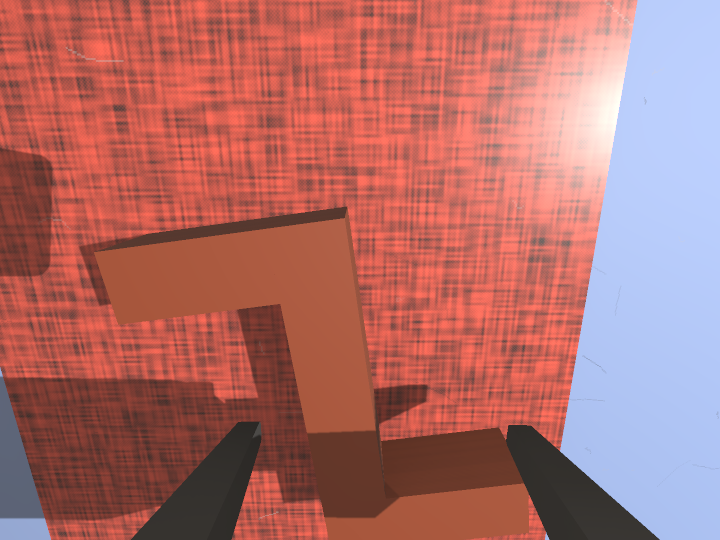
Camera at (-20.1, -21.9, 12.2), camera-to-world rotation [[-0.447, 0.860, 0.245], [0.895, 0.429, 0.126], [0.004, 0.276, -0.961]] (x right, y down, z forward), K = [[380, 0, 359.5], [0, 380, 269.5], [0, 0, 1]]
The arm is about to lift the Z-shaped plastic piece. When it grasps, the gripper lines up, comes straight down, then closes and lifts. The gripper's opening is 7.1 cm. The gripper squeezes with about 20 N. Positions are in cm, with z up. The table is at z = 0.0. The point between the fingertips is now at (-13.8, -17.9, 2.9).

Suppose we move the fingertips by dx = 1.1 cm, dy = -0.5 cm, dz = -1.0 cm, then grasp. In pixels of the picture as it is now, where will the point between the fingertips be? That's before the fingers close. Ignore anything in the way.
(352, 431)

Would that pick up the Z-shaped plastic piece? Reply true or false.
true

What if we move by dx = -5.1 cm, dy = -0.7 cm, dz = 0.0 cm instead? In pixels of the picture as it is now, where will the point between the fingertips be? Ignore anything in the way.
(451, 269)
